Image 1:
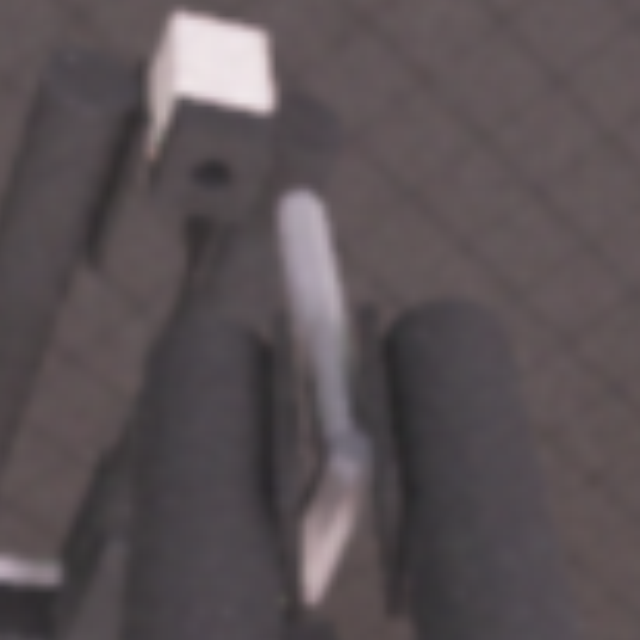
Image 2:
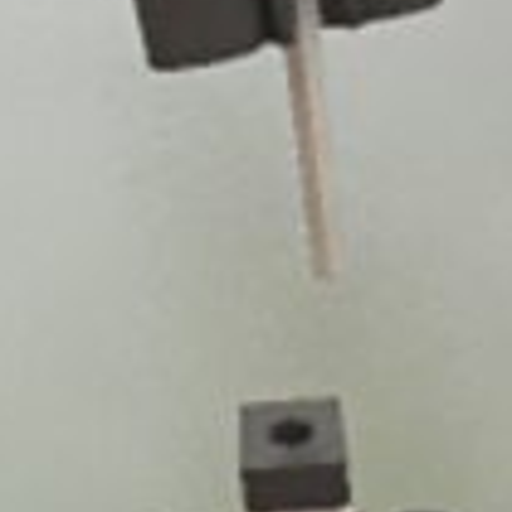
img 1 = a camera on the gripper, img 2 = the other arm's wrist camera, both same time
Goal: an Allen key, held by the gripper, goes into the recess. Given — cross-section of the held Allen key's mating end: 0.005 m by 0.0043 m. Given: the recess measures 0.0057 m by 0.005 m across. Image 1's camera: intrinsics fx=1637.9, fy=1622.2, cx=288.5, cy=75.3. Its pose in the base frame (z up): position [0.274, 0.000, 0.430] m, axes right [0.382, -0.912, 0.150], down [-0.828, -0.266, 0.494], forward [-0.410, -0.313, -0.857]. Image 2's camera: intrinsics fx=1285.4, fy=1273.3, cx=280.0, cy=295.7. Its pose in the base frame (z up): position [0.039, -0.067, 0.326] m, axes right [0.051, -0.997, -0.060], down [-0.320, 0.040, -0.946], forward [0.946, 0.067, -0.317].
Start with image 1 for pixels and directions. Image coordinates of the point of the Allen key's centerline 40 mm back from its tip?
(341, 442)
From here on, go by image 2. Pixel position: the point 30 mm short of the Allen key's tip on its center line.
(299, 24)
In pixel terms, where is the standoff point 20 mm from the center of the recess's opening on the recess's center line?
(279, 285)
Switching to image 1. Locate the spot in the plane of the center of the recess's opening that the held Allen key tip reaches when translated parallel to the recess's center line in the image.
(289, 121)
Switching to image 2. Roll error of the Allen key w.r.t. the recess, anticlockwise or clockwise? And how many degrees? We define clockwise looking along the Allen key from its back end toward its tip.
Unclear from this view: probably between 5° clockwise and 41° anticlockwise. I'd look again from closer, or from another side.
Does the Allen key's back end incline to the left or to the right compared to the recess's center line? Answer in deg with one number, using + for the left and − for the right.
+3
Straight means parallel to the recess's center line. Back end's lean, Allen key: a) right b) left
b
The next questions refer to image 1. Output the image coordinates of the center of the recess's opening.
(211, 177)
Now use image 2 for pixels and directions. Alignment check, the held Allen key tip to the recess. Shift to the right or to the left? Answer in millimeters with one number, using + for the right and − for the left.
-6
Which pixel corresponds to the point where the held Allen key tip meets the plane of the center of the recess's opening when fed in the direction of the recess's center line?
(335, 375)
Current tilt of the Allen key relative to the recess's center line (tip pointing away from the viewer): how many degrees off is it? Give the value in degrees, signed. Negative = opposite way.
-11
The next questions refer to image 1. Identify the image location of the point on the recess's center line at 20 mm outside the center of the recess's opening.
(218, 297)
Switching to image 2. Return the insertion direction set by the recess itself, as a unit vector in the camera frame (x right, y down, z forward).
[0.07, 0.87, 0.49]
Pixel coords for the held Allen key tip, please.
(329, 273)
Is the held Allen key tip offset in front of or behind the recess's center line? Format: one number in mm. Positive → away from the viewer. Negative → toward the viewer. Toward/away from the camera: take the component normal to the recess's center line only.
+12
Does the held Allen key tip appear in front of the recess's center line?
no
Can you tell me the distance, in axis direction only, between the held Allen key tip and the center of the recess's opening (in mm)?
15 mm
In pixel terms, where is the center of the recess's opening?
(291, 431)
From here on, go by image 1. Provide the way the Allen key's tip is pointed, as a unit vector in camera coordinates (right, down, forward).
[-0.09, -0.47, 0.88]
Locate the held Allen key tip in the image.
(299, 207)
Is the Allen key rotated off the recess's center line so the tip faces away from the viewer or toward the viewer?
away
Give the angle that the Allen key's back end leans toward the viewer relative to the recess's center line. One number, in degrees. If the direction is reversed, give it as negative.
+12
